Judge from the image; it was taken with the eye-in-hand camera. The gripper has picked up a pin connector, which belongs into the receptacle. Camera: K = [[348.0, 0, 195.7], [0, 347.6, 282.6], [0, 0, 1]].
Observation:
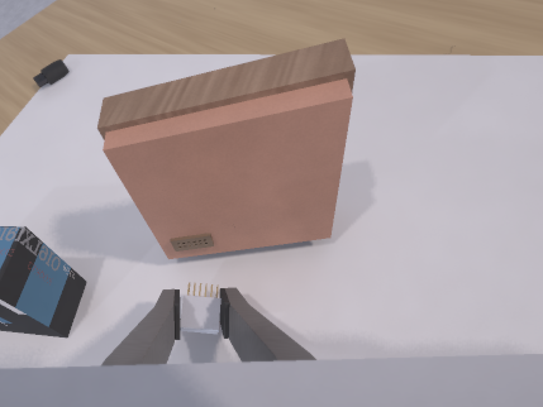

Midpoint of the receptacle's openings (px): (192, 243)
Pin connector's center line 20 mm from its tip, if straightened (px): (203, 326)
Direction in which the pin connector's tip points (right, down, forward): [0.10, -0.92, 0.39]
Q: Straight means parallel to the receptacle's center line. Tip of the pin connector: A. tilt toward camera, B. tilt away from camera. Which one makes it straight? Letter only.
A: B
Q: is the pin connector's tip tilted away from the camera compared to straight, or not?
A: no
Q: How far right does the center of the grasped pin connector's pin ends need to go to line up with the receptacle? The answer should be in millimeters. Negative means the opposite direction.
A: -5.1
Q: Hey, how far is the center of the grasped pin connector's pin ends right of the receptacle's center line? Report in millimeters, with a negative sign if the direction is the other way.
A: 5.1
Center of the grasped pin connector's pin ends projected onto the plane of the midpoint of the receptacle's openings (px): (203, 248)
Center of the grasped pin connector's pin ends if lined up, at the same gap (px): (192, 281)
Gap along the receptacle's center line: 19.9 mm
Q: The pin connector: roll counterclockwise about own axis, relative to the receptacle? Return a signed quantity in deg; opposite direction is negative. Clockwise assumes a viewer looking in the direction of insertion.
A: -15
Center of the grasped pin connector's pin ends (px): (203, 285)
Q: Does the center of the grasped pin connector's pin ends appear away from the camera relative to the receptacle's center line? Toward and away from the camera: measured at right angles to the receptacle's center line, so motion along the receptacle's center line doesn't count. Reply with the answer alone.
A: Yes
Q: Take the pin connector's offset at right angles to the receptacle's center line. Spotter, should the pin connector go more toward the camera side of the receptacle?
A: Yes
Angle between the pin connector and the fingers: 50°
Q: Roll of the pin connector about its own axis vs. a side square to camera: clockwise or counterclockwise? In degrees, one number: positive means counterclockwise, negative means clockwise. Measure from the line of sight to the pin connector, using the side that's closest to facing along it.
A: 1
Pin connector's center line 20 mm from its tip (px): (199, 328)
